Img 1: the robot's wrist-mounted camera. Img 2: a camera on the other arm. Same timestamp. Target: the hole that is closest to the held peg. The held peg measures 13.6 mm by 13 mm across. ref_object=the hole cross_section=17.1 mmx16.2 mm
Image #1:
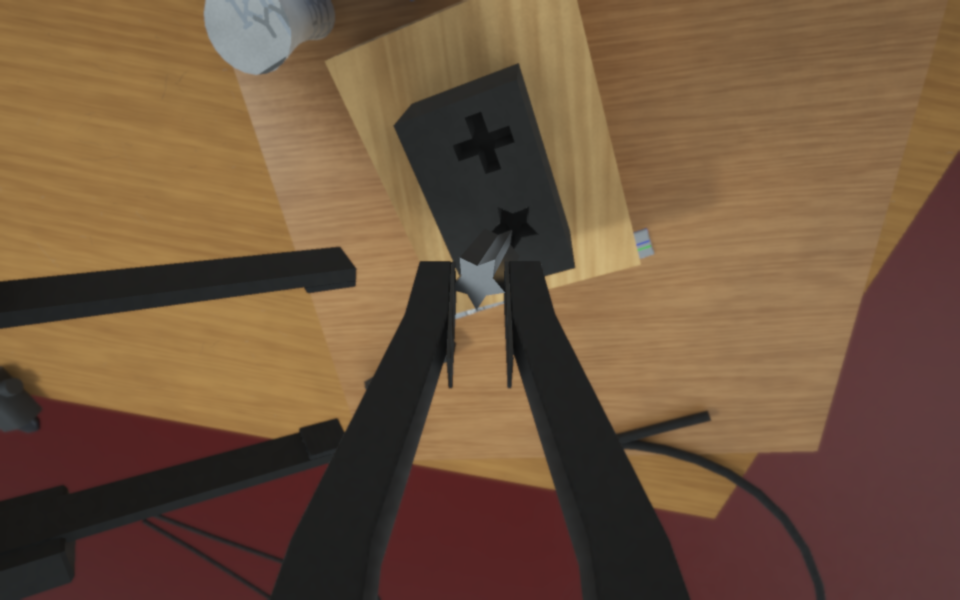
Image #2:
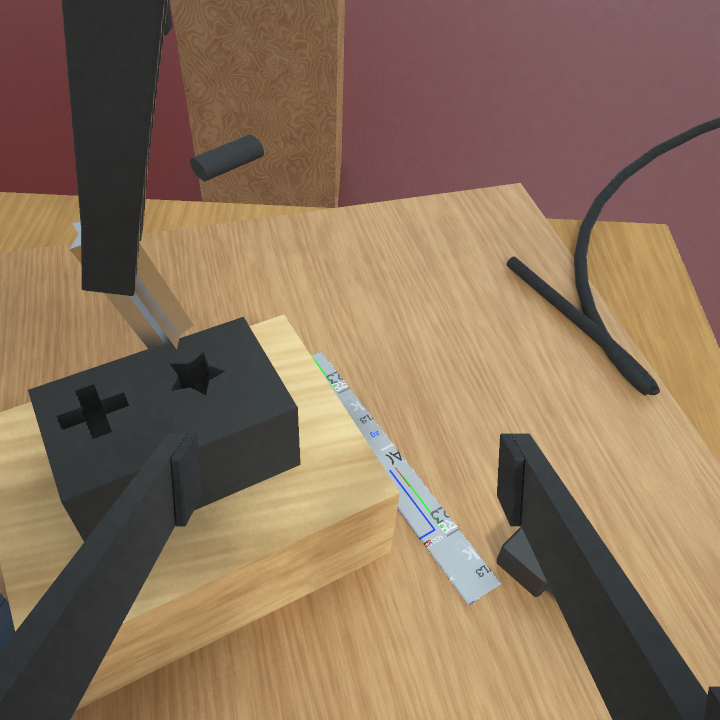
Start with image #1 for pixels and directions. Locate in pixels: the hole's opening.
(513, 227)
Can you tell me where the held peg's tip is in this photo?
(497, 247)
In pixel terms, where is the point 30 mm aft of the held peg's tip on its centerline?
(482, 272)
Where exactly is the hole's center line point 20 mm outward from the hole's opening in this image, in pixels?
(511, 253)
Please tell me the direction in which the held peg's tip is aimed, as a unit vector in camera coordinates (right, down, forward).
[0.16, -0.30, 0.94]
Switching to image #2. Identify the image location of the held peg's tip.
(168, 331)
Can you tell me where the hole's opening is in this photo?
(195, 374)
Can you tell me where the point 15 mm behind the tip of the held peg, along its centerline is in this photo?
(143, 297)
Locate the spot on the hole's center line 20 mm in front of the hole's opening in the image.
(185, 328)
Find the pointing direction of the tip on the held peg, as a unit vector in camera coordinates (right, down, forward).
[0.20, 0.55, 0.81]
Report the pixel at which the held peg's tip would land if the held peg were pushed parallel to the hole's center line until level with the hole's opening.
(182, 386)
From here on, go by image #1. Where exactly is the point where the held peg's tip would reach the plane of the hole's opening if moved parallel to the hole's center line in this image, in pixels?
(501, 216)
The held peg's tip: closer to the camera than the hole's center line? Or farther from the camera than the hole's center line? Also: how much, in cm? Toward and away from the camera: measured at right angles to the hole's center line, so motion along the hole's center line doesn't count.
closer, 0.34 cm
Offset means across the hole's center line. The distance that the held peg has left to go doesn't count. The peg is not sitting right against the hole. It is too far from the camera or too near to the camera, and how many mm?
Too near to the camera, by 3.4 mm.
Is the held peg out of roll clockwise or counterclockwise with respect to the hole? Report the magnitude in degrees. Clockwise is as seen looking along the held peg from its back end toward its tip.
clockwise, 2°
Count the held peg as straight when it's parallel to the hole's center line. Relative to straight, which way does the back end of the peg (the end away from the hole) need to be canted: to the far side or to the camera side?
Far side
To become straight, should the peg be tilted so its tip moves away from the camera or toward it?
It should be tilted so its tip moves toward the camera.
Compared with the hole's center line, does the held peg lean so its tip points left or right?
right
